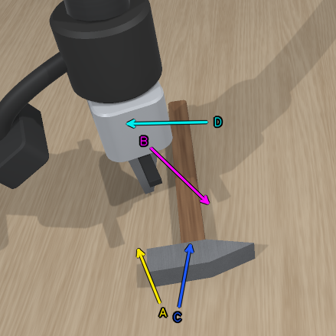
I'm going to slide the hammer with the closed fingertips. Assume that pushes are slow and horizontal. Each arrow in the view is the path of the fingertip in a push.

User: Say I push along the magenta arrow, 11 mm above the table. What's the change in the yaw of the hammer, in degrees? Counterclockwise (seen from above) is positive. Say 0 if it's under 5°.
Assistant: -31
